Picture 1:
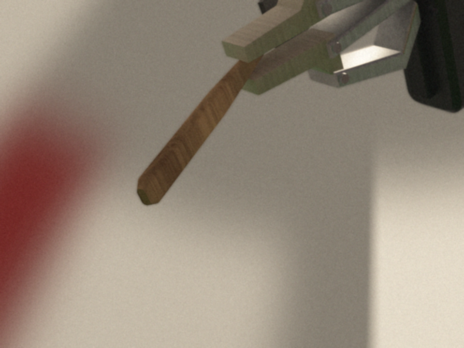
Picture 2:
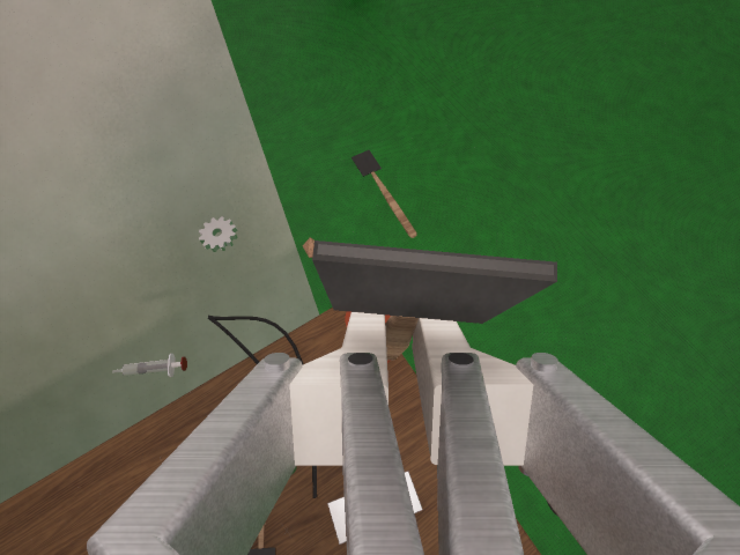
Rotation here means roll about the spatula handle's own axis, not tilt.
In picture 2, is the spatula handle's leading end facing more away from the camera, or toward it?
Away
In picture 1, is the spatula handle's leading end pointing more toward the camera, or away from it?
Toward
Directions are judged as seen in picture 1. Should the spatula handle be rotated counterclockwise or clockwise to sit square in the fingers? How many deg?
5.1° clockwise
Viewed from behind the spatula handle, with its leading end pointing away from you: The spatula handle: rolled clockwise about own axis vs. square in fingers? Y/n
Yes
